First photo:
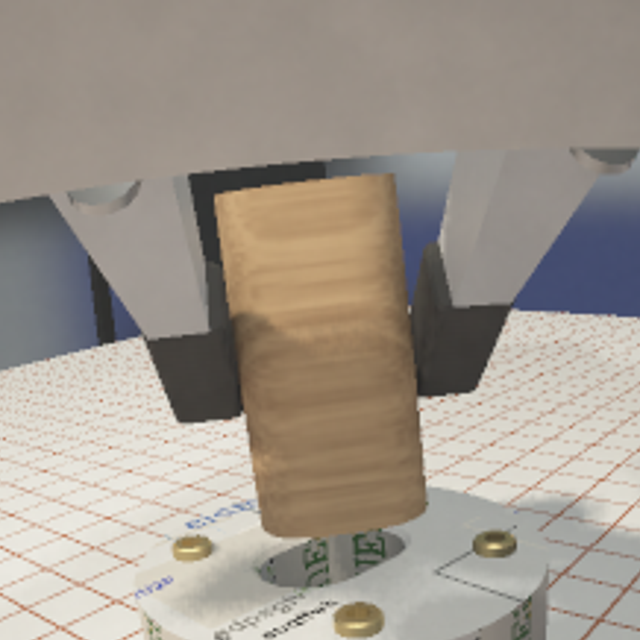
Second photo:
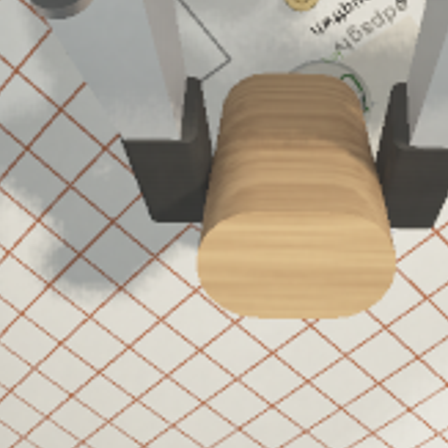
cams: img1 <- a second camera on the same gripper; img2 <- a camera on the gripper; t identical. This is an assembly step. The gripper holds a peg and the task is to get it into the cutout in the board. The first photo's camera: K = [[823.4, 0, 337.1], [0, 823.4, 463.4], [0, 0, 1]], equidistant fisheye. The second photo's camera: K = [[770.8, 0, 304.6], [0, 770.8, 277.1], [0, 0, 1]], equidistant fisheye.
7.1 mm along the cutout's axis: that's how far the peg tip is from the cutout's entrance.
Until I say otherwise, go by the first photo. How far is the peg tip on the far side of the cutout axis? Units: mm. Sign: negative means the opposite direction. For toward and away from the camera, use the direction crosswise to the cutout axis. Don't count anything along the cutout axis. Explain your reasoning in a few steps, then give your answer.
The first photo: tip at x=344, y=513, cutout at x=332, y=551
The second photo: tip at x=292, y=115, cutout at x=303, y=119
Let g be the gap along the axis, d the offset away from the first photo's camera, and s the offset to the right in the first photo
s ≈ 2.1 mm
In the first photo it looks 5.1 mm out along the axis: 0.91 g + 0.4 d = 5.1
In the second photo it looks -0.6 mm out along the axis: 0.38 g + 0.92 d - 0.05 s = -0.6
Solving: g = 7.1 mm, d = -3.5 mm
Final answer: -3.5

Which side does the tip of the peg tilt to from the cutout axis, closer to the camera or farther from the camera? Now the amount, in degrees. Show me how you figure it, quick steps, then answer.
If it were straight, the peg would be seen about 69° from end-on
It's seen about 69° from end-on
Its rear end leans 69 - 69 = 0°
Final answer: 0 deg

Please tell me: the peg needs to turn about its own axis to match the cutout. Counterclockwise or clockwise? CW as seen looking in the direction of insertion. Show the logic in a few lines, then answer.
Across its tip, its midline runs from x=262, y=525 to x=425, y=501
Matched to the cutout, that would run from x=282, y=542 to x=399, y=488
So it's rolled about 38° clockwise
Final answer: Counterclockwise
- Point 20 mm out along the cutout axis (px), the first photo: x=322, y=419
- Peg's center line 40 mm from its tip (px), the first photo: x=309, y=224
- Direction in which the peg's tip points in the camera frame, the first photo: [0.12, 0.95, 0.29]
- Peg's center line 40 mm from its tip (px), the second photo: x=295, y=243
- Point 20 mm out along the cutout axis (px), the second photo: x=301, y=168
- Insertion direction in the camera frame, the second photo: [0.02, -0.56, 0.83]
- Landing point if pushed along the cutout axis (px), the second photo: x=293, y=100
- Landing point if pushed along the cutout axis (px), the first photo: x=348, y=559
